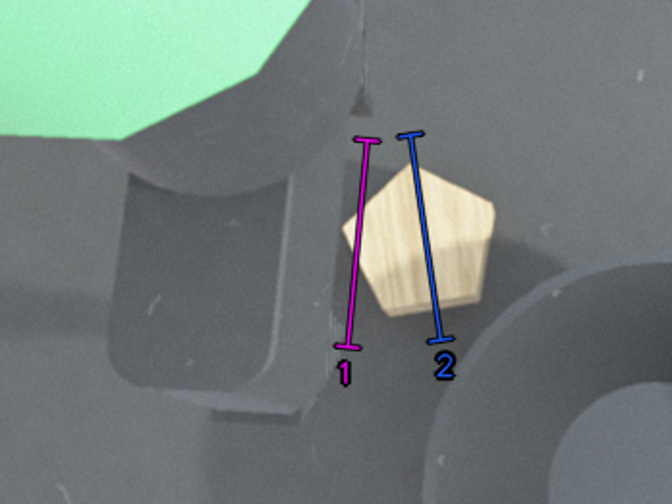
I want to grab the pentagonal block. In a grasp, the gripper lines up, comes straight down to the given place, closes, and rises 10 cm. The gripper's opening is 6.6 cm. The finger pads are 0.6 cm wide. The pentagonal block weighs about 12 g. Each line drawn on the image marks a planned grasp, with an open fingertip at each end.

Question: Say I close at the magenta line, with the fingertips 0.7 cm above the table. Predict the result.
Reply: It slips out as the fingers close.
